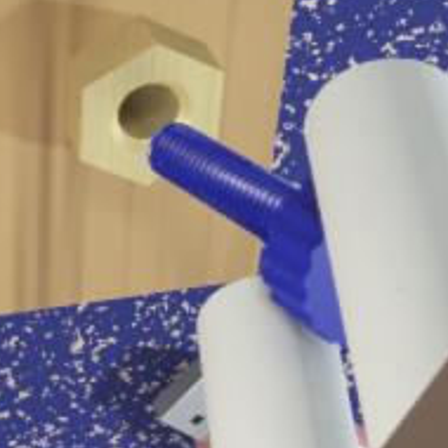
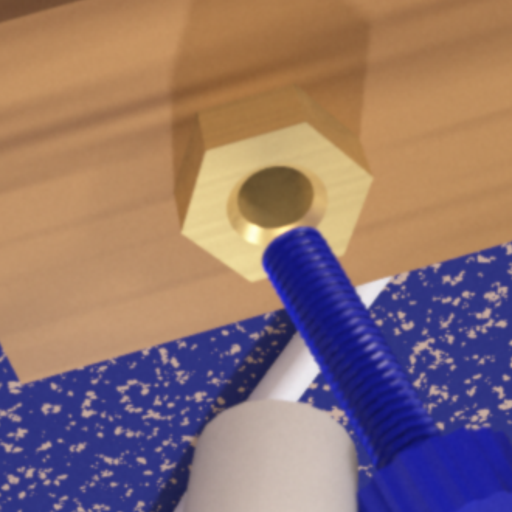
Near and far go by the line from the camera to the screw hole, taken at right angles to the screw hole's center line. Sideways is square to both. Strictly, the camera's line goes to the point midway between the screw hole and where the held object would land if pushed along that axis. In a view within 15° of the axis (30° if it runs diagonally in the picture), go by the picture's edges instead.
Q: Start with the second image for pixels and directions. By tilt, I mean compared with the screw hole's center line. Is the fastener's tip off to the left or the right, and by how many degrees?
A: The left, 12.1°

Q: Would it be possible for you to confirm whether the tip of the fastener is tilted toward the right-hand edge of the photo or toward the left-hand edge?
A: It is tilted toward the left-hand edge.

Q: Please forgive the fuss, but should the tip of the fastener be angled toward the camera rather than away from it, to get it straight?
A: No

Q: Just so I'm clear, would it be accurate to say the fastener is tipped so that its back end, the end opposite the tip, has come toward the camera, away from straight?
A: No
